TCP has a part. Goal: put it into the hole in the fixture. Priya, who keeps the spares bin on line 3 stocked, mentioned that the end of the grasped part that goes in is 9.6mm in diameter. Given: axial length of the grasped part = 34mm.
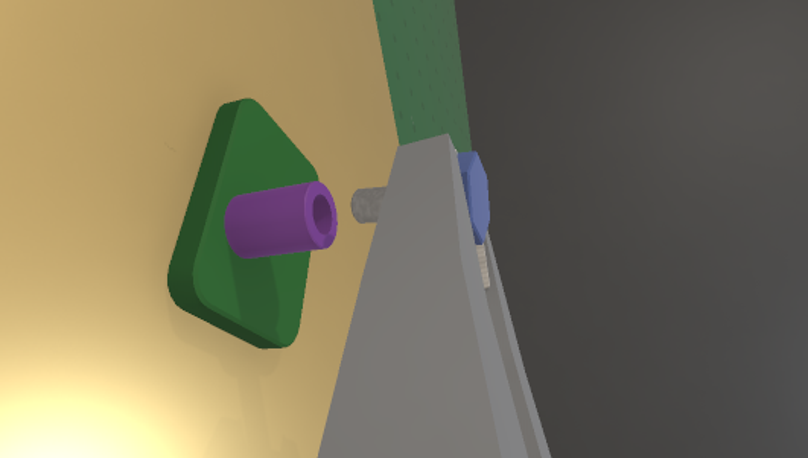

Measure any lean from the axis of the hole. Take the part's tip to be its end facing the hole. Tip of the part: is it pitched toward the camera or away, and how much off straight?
Away, 3°
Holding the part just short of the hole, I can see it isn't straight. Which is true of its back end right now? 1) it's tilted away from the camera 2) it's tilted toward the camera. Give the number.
2
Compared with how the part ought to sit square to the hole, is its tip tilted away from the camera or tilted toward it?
Away from the camera
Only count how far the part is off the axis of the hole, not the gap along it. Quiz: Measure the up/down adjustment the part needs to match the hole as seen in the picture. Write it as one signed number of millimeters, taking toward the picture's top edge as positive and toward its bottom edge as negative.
-0.8 mm
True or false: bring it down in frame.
True
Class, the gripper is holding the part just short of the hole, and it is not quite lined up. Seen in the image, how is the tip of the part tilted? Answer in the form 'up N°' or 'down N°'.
up 4°
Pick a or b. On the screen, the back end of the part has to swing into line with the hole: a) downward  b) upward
b
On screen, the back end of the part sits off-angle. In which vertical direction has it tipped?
Down
